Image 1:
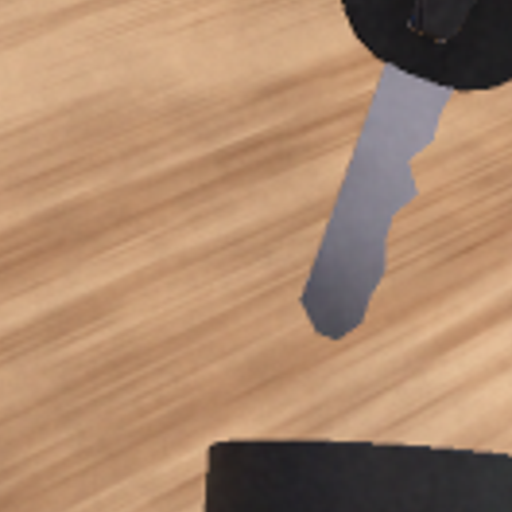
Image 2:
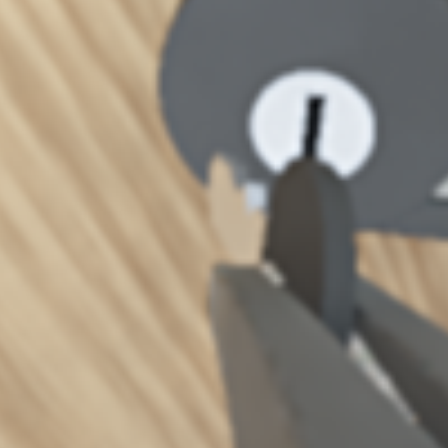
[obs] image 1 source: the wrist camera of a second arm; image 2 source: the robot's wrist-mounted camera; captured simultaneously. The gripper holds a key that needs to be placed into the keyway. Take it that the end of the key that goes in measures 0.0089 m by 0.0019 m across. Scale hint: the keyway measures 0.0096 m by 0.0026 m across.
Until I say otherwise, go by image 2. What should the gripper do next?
Tilt the key's tail end 14° left and 16° farther from the camera, pivoting on its leading end. Shift the key 9.7 mm right and 1.8 mm closer to the camera. Then guide it straight in.
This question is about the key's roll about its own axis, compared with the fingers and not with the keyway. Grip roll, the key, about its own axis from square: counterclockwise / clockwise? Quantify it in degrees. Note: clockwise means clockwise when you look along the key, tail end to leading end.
0°
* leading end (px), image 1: (325, 335)
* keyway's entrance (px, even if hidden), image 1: (343, 453)
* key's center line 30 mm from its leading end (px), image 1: (412, 98)
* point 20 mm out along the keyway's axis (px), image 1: (353, 276)
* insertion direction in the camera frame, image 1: [-0.07, 1.00, -0.06]
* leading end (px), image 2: (218, 177)
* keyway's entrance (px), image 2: (312, 128)
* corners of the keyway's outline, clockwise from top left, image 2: (306, 92), (327, 95), (318, 164), (297, 161)
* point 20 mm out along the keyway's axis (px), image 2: (297, 206)
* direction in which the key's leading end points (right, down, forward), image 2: [-0.01, -0.23, 0.97]
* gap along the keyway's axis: 14.4 mm
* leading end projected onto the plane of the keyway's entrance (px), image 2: (233, 122)
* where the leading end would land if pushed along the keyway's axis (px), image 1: (318, 457)
